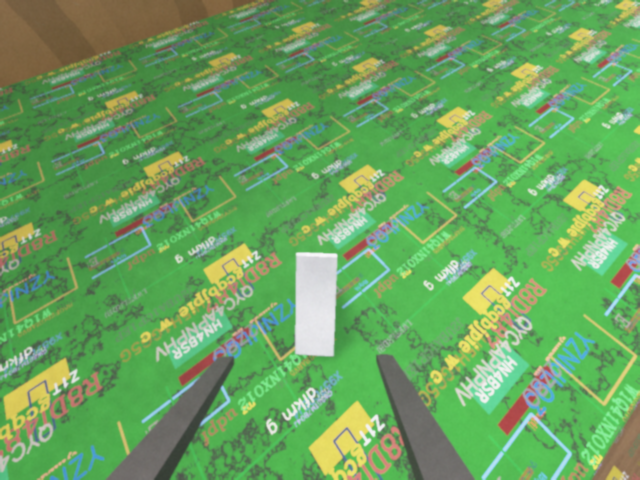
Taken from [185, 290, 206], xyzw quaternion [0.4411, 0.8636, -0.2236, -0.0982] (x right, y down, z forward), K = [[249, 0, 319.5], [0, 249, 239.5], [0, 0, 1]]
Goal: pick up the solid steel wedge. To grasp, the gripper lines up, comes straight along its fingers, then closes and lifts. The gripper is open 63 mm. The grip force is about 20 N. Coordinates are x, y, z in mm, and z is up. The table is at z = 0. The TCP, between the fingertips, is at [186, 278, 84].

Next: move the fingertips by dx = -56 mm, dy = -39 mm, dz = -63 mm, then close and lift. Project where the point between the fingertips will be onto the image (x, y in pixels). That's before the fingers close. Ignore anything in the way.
[315, 268]

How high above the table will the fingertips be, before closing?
21 mm

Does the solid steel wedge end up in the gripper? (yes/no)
yes

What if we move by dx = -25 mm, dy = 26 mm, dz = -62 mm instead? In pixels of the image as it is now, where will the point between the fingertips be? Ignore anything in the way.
[365, 355]

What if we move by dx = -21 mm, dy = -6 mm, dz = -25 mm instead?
[322, 321]

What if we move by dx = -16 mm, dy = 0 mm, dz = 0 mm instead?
[326, 327]

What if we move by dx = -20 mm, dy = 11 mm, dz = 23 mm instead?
[356, 326]

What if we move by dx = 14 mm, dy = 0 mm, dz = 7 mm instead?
[282, 389]

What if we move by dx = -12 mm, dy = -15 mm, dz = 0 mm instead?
[296, 315]
